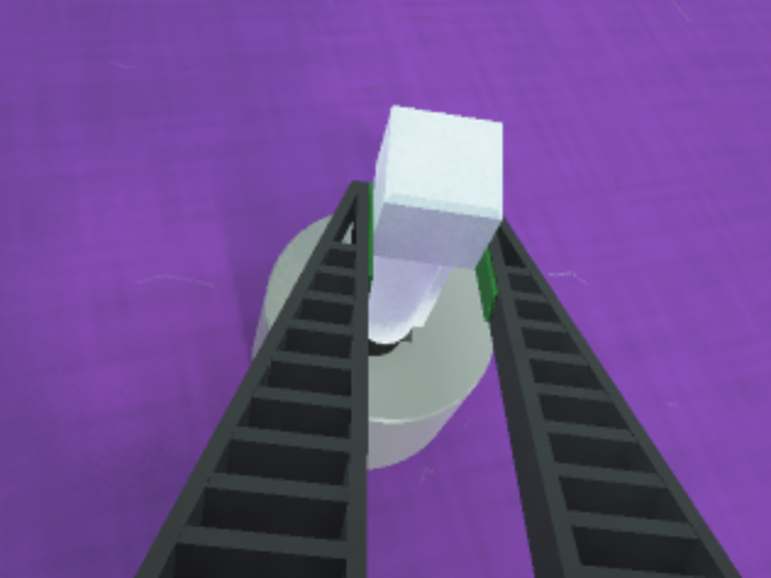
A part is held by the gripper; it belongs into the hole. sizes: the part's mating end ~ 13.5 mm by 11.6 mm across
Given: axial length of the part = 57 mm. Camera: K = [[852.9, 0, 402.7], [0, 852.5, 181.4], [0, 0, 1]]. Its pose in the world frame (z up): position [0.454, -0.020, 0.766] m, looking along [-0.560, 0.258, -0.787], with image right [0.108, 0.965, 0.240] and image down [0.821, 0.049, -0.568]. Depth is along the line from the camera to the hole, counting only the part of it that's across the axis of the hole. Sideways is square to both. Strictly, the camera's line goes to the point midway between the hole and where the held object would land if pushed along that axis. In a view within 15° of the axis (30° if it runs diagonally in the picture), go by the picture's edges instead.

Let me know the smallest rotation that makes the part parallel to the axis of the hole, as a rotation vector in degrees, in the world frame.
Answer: [-4, -3, 0]

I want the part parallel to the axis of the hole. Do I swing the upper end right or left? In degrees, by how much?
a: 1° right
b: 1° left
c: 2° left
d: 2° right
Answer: d

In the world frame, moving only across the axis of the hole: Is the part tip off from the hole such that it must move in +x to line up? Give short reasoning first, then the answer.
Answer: Move right ≈ -1.3 mm, along [0.48, 0.88, 0.00]
Move away from the camera ≈ 0.8 mm, along [-0.88, 0.48, 0.00]
x: -1.3 × 0.48 + 0.8 × -0.88 = -1.3 mm
Answer: No

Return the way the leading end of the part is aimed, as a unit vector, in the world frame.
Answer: [-0.06, 0.07, -1.00]

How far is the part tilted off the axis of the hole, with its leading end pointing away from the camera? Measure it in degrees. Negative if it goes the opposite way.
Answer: 5
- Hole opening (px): (371, 325)
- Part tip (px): (383, 315)
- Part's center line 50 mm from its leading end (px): (437, 181)
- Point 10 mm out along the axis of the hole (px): (382, 302)
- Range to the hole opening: 17.4 cm
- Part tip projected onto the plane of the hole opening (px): (375, 331)
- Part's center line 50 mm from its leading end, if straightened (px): (458, 165)
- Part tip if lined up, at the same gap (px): (379, 309)
